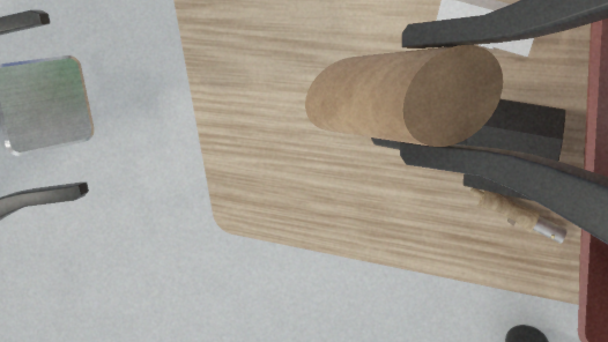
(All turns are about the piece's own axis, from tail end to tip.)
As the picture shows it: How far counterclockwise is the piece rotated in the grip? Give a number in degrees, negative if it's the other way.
27

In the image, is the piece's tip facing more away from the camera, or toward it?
away
